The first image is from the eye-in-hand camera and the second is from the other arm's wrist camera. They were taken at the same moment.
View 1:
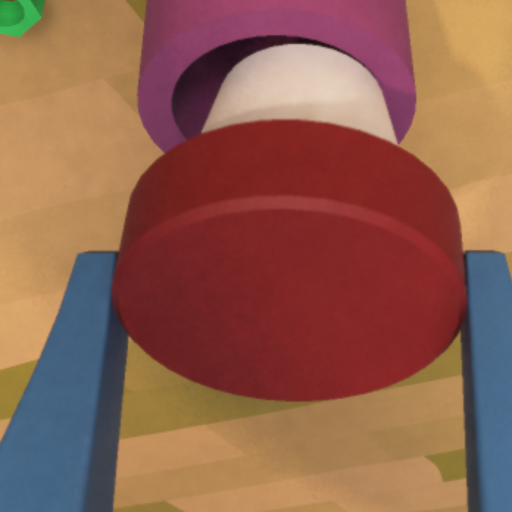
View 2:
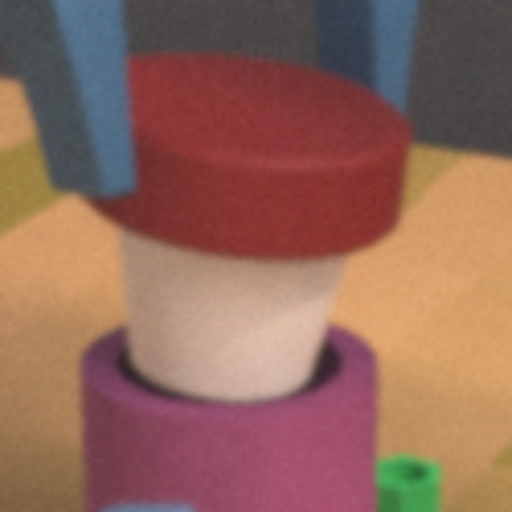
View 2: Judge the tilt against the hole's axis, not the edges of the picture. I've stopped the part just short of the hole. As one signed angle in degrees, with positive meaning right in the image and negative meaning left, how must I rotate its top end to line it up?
-6°

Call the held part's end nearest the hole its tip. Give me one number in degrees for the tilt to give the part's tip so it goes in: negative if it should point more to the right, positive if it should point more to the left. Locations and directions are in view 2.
-6°

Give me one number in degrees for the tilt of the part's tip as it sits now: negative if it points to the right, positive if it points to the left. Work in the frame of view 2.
+6°

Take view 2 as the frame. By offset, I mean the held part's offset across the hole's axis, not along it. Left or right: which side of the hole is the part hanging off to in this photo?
left

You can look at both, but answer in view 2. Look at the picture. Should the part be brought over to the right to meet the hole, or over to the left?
right

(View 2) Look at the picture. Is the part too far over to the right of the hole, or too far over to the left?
left

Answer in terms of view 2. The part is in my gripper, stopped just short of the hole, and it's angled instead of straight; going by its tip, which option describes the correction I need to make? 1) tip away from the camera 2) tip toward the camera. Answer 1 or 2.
2

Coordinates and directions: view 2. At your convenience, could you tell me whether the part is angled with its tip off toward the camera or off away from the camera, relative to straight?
Away

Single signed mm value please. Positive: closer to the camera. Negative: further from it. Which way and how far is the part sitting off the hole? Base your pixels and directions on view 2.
4.0
